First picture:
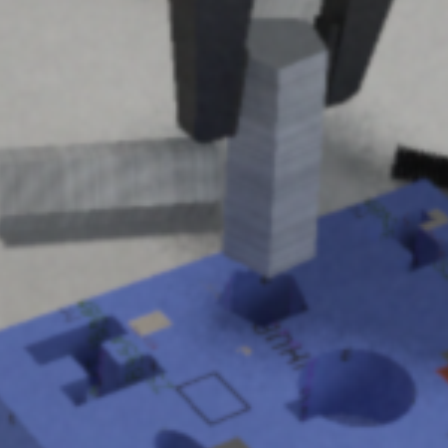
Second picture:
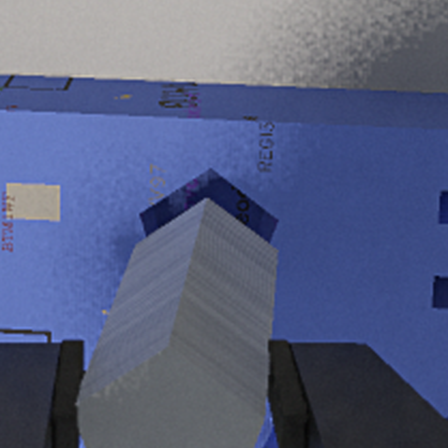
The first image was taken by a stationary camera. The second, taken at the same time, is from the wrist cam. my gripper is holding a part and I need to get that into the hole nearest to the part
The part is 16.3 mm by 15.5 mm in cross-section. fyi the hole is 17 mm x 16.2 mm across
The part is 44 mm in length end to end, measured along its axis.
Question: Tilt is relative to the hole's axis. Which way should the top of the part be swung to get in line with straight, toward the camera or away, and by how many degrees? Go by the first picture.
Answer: Away from the camera, 3°
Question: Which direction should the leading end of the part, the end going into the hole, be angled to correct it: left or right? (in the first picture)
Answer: left
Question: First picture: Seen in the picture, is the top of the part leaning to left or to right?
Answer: left
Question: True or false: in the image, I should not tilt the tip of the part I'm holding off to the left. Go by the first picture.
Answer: False
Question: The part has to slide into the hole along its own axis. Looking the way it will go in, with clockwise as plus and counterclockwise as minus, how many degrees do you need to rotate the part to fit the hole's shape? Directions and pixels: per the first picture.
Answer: +2°
